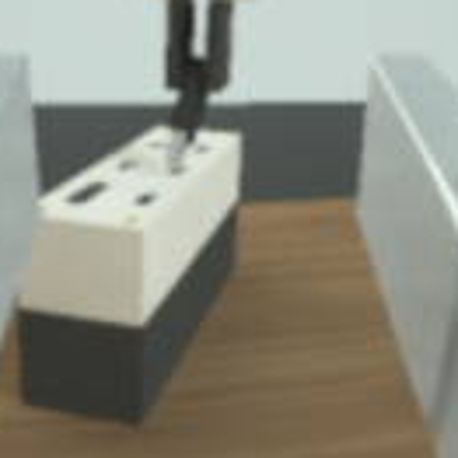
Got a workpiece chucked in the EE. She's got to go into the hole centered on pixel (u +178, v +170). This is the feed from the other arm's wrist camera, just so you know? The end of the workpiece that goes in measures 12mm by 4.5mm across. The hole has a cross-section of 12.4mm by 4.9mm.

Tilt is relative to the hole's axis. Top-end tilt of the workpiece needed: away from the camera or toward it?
The top end needs tilting 30° toward the camera.
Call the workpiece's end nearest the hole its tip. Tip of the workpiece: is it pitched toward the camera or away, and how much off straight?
Toward, 30°
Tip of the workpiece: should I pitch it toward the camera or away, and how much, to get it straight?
Away, 30°
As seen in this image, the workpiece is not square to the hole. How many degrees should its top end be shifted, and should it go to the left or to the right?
15 degrees, to the left
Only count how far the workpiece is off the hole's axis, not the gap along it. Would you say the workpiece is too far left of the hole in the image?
Yes
